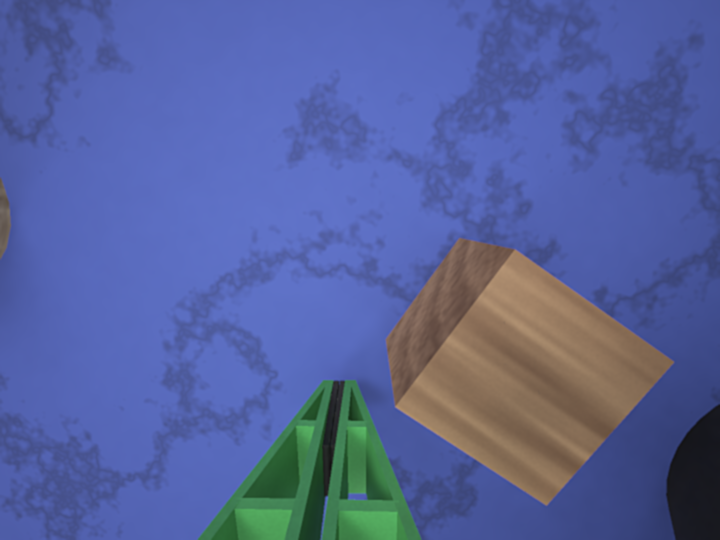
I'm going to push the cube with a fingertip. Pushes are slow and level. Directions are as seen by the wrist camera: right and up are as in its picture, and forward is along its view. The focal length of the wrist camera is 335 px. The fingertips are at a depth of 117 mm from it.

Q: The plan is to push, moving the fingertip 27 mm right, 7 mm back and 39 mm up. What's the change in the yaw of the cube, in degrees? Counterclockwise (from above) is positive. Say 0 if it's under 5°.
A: -49
